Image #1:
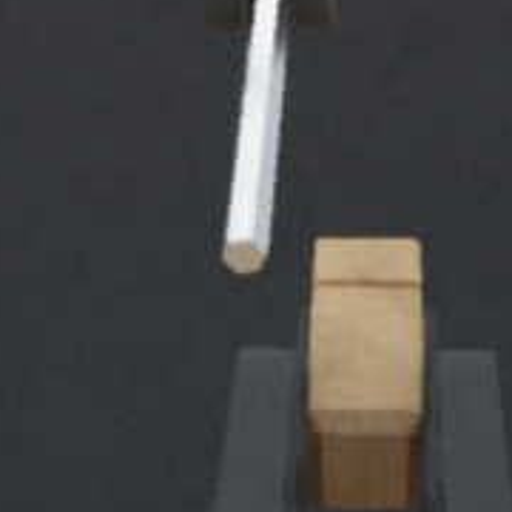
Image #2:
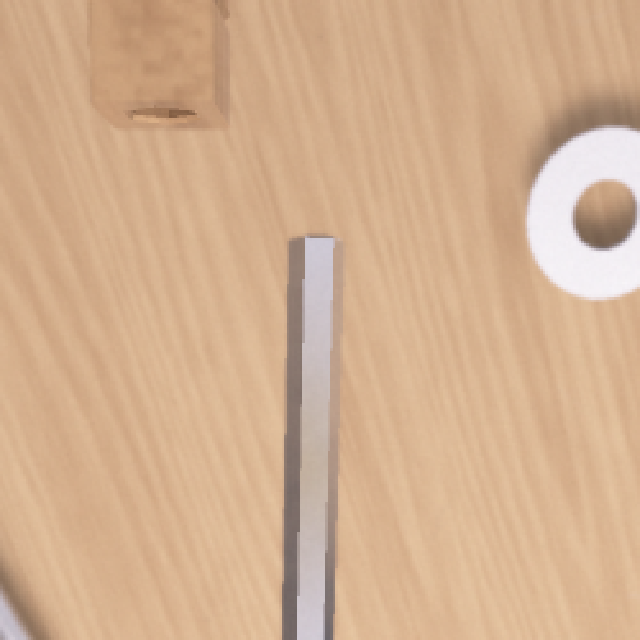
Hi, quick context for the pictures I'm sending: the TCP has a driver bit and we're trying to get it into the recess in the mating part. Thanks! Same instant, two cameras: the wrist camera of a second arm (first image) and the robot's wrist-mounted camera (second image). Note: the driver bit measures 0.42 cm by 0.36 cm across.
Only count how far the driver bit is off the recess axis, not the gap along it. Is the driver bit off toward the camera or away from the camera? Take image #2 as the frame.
away from the camera

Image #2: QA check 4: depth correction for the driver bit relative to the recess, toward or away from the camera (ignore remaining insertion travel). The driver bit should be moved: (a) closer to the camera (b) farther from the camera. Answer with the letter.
a

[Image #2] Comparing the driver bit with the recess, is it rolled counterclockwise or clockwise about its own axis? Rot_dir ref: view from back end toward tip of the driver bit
counterclockwise

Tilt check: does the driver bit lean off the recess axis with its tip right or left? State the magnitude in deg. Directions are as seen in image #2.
0°

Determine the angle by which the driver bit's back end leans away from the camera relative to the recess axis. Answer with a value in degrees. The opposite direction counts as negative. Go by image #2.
-1

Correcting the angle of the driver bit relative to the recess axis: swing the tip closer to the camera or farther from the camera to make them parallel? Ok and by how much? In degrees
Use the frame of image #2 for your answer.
1° closer
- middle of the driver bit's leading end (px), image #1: (244, 257)
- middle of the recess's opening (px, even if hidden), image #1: (367, 286)
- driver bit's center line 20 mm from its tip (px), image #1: (257, 141)
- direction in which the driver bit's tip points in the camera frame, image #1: [-0.02, 0.66, -0.75]
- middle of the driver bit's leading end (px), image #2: (316, 238)
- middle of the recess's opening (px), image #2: (162, 115)
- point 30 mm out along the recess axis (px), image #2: (166, 551)
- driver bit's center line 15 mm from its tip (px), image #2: (311, 453)
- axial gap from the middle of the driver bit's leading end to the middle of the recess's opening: 7.6 mm
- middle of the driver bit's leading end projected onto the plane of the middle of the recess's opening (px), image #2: (319, 121)
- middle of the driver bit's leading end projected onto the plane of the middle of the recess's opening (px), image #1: (238, 306)

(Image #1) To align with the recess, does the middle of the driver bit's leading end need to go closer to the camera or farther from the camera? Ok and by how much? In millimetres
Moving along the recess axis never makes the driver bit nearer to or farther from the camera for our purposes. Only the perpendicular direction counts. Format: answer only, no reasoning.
2.9 mm closer

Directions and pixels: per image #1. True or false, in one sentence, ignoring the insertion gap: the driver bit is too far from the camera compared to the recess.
True, it is too far from the camera.
